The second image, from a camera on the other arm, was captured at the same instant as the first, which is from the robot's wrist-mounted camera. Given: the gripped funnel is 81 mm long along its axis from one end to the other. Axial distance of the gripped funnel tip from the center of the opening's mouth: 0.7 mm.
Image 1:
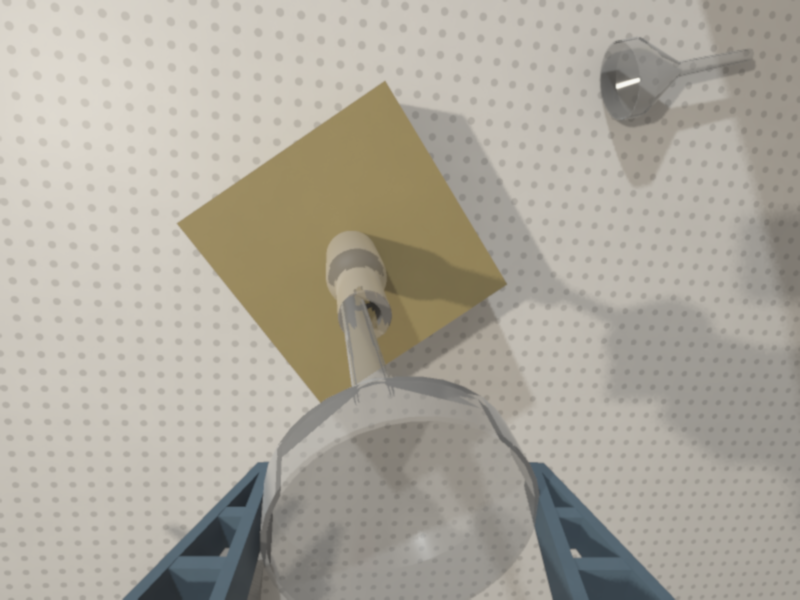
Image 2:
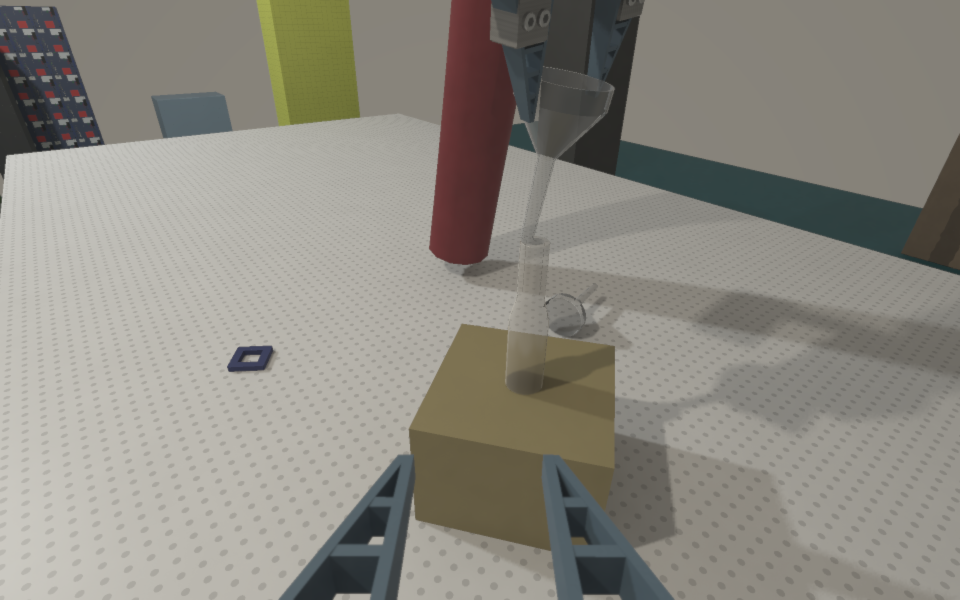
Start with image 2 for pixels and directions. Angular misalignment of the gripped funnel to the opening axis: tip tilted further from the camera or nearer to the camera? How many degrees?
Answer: Further, 3.4°
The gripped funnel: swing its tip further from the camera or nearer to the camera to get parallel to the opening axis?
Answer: Nearer
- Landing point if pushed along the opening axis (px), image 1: [353, 306]
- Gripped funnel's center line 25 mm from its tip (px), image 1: [363, 349]
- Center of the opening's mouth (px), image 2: [535, 241]
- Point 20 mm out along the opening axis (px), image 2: [538, 205]
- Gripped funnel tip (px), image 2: [526, 240]
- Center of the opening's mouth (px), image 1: [365, 316]
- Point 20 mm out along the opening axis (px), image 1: [370, 339]
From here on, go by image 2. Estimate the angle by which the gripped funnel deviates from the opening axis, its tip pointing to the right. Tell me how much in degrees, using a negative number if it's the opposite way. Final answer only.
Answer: -8.8
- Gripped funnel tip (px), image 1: [353, 307]
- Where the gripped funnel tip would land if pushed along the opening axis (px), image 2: [526, 241]
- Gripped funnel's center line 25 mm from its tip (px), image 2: [537, 196]
